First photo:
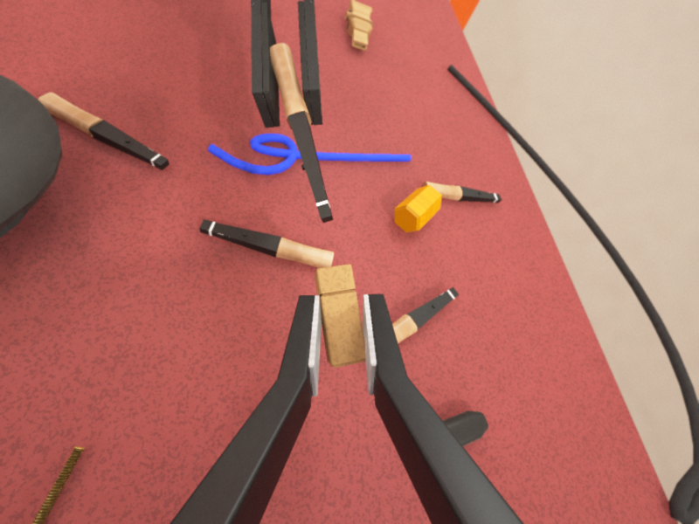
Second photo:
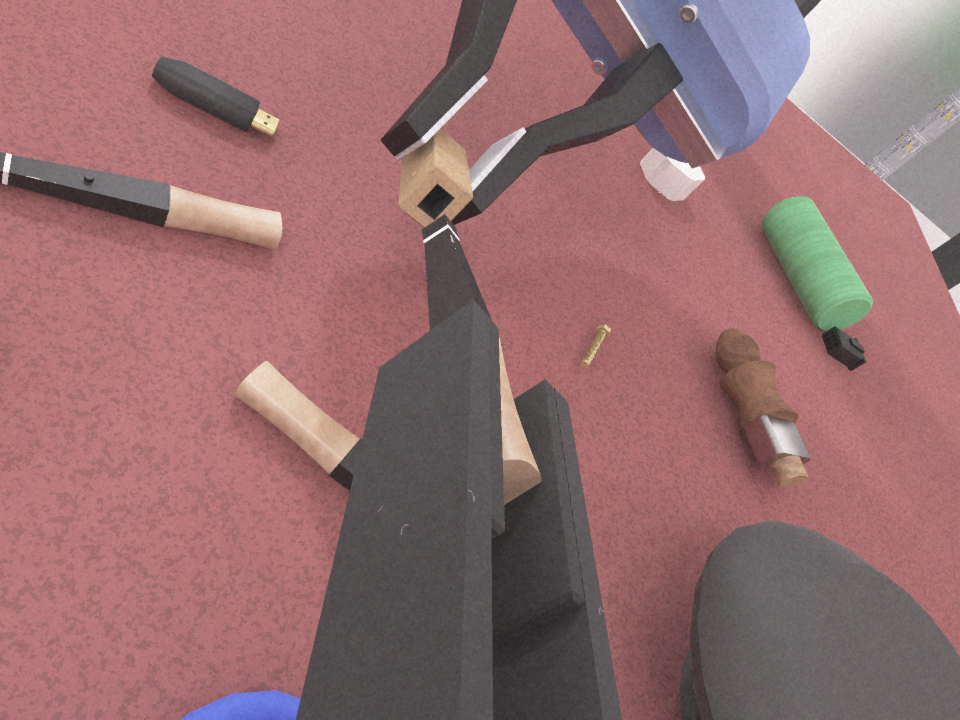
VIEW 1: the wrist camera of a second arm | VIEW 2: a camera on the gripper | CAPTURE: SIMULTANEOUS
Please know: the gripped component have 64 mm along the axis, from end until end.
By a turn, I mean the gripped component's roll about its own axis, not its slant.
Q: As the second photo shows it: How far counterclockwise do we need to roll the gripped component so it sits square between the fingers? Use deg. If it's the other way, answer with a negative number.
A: 6
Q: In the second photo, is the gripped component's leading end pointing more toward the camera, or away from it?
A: Away
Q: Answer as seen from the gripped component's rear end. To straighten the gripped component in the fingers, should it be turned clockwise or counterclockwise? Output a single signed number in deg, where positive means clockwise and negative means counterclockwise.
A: -6
